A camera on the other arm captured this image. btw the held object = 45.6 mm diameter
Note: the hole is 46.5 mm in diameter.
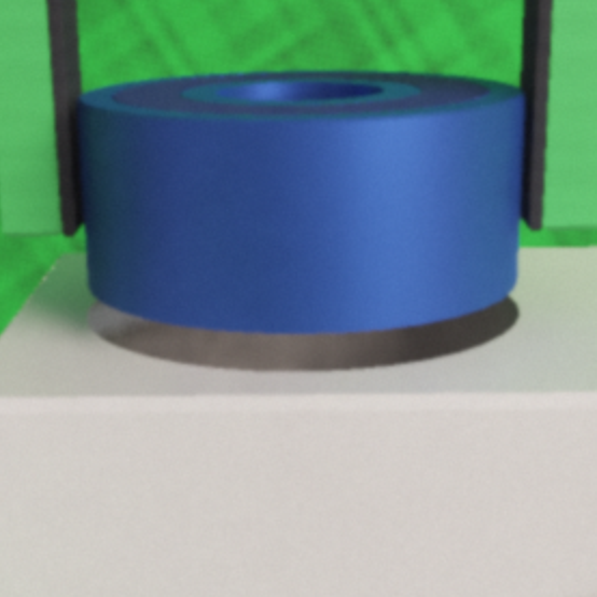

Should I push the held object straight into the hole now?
Yes. It's lined up and straight, so guide it straight in.
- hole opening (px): (302, 306)
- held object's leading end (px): (301, 274)
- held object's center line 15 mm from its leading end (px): (300, 134)
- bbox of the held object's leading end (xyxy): [88, 231, 517, 333]
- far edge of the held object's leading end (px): (301, 231)
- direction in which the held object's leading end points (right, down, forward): [0.02, 0.95, 0.32]
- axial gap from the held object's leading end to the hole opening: 0.35 cm
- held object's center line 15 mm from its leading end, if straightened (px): (300, 134)
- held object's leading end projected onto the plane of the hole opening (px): (302, 306)
